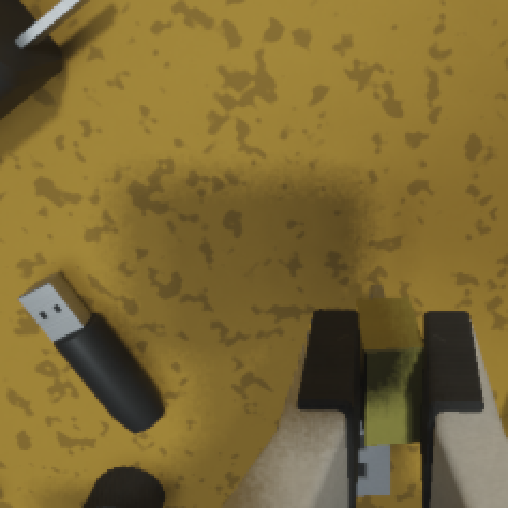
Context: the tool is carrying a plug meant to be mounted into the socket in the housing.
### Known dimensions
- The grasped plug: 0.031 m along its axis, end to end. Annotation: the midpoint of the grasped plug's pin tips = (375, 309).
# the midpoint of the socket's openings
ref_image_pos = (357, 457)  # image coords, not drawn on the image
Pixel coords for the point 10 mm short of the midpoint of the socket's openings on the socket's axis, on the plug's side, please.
(358, 486)
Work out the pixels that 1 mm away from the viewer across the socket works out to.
3.5
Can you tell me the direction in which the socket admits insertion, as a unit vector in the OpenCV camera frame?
[-0.05, -0.42, 0.90]
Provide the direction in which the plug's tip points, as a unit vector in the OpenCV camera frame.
[-0.11, -0.40, 0.91]
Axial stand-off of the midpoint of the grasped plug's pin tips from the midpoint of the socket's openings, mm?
9.6 mm
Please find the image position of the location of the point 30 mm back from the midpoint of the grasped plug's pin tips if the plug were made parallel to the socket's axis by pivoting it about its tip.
(381, 398)
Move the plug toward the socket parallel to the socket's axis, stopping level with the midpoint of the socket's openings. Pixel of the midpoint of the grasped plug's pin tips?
(374, 288)
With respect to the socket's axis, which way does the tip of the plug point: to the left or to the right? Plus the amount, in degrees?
Left, 3 degrees
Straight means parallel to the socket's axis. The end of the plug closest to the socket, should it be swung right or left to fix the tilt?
It should be swung right.
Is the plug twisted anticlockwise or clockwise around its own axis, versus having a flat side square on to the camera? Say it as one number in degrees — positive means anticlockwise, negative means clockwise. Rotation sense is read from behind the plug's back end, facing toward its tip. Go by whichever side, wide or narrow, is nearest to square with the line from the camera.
-10
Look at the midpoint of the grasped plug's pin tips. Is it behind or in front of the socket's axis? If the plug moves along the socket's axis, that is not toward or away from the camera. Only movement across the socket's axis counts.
In front
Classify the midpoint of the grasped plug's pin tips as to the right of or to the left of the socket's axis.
Right
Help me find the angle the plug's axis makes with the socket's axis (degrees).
4 degrees
